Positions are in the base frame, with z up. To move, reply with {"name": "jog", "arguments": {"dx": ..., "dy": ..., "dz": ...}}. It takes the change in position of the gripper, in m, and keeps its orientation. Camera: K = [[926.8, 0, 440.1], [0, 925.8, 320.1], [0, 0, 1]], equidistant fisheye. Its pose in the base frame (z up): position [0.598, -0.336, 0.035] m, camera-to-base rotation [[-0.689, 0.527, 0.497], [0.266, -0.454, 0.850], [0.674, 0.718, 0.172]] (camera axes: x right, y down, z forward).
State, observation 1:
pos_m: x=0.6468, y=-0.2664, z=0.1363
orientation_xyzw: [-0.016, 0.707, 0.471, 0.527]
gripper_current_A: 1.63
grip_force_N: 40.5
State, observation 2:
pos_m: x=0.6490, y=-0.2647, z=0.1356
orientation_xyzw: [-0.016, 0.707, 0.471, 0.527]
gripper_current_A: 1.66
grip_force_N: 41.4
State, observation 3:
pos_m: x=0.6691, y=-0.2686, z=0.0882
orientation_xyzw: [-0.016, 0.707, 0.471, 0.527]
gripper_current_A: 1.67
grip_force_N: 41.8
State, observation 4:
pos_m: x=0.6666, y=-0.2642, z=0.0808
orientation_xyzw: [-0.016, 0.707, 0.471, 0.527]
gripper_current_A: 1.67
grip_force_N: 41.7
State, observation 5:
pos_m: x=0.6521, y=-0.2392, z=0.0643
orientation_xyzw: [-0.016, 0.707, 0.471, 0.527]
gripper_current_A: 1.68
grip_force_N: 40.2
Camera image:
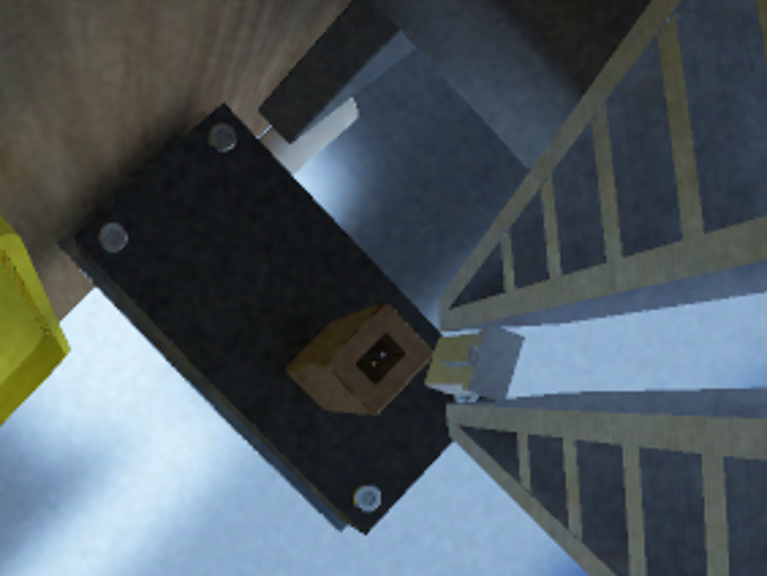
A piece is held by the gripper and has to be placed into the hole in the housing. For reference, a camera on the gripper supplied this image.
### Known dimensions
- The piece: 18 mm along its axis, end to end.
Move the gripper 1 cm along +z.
{"name": "jog", "arguments": {"dx": 0.0000, "dy": 0.0000, "dz": 0.0100}}
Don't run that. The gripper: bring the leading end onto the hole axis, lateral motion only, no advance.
{"name": "jog", "arguments": {"dx": 0.0011, "dy": -0.0012, "dz": -0.0040}}
